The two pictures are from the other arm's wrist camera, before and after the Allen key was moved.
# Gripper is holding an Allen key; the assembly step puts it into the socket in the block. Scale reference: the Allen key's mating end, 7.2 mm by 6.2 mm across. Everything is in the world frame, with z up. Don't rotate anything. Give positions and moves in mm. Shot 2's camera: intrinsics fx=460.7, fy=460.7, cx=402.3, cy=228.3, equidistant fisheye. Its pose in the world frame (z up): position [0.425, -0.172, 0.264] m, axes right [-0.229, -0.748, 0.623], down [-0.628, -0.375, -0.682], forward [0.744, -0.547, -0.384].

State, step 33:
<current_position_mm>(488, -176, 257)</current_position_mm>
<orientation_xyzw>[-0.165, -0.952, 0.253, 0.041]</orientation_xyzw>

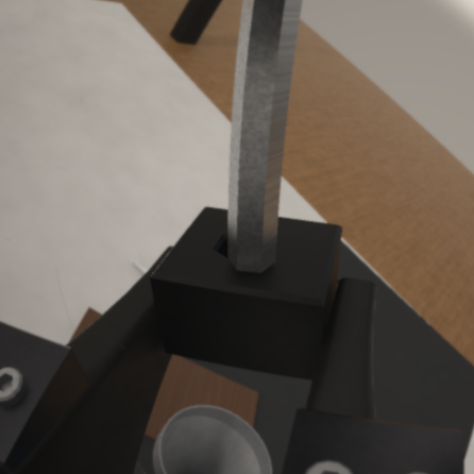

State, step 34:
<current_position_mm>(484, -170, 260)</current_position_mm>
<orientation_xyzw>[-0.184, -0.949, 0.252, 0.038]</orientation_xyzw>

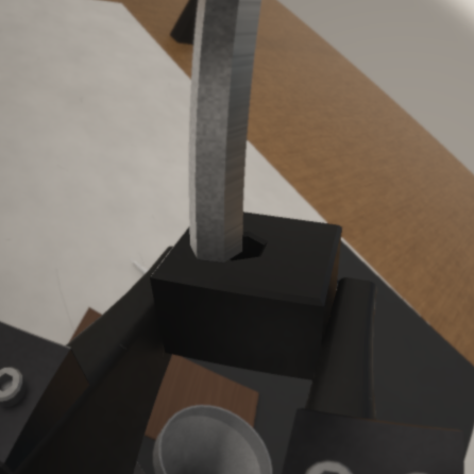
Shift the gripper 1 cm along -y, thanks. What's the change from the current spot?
(0, -10, 0)
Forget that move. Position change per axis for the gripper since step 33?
(-4, 6, 3)
